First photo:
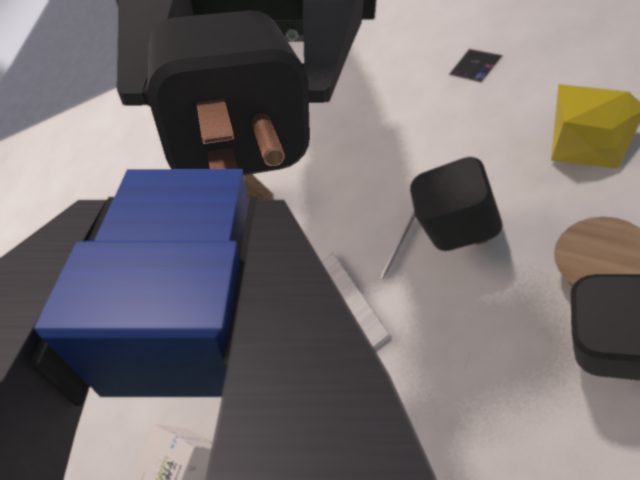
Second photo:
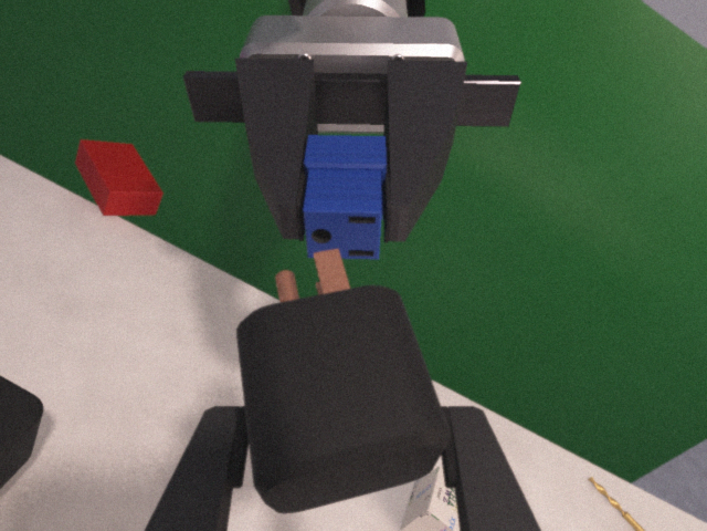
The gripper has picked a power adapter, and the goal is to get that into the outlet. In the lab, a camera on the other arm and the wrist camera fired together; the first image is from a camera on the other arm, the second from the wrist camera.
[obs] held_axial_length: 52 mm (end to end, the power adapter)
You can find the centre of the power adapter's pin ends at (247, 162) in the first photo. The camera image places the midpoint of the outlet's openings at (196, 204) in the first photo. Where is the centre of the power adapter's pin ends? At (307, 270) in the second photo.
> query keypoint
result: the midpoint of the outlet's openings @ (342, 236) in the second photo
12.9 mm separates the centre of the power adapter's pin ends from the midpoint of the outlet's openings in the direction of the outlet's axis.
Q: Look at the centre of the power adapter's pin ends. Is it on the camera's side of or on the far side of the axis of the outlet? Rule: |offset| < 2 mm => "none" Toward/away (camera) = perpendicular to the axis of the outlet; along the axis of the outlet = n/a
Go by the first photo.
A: Camera's side
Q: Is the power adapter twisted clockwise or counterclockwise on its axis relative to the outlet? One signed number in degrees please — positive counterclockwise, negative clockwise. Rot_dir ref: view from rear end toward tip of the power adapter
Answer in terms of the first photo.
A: 0
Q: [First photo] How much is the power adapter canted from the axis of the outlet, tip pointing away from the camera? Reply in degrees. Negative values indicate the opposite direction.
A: -11
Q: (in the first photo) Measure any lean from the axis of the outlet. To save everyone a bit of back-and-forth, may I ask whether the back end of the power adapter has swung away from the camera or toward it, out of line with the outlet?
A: Away
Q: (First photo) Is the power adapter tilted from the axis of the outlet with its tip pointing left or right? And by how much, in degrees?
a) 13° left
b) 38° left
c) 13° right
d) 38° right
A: c
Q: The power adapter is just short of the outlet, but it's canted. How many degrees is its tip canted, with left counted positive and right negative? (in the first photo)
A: -13°
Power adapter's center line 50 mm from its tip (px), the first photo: (222, 73)
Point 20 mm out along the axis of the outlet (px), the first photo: (212, 142)
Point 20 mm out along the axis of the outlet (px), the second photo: (339, 293)
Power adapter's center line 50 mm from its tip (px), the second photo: (354, 470)
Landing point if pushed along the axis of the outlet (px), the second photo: (311, 235)
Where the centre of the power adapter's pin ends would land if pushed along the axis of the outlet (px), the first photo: (240, 203)
